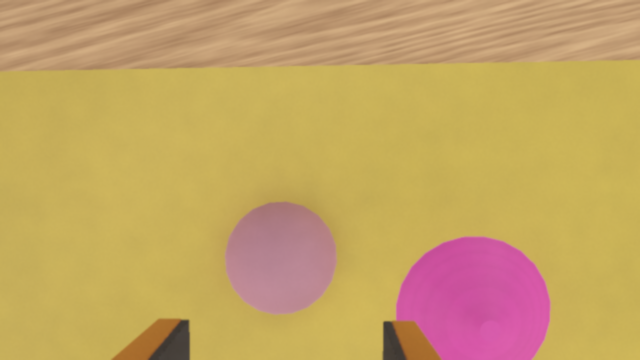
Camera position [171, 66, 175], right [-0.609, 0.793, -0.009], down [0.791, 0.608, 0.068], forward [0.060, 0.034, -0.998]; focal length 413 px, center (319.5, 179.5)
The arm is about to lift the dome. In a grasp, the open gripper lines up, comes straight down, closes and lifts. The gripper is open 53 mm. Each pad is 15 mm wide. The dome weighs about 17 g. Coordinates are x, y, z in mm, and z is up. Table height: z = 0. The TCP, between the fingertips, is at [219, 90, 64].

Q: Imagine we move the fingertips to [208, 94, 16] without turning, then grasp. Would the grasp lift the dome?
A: No

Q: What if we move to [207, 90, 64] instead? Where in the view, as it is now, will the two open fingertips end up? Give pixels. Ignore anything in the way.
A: [218, 309] and [411, 311]

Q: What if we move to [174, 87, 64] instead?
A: [278, 209] and [476, 210]
